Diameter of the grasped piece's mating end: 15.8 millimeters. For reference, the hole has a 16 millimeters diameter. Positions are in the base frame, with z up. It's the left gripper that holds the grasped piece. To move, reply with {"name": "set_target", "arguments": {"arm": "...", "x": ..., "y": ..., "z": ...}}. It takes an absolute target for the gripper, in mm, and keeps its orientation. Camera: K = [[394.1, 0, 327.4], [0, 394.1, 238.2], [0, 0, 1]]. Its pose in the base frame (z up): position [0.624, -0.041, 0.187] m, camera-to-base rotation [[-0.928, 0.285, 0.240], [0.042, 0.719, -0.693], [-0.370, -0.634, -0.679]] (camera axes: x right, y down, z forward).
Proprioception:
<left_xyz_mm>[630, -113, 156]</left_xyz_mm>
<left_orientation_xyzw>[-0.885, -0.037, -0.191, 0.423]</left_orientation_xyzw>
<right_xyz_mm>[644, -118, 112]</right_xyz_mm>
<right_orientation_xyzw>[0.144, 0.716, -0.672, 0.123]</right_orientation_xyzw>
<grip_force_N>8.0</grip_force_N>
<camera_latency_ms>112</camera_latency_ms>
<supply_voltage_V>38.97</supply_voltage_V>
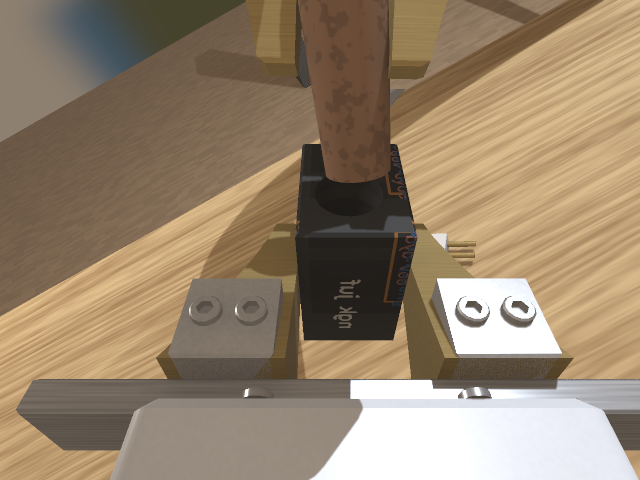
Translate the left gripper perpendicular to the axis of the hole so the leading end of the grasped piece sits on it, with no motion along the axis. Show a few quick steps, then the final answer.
Now at [630, -113, 156]
Move by [2, 0, 1]
x: 630 + 2 = 632
y: -113 + 0 = -113
z: 156 + 1 = 157
=> {"name": "set_target", "arguments": {"arm": "left", "x": 632, "y": -113, "z": 157}}

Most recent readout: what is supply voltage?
38.97 V
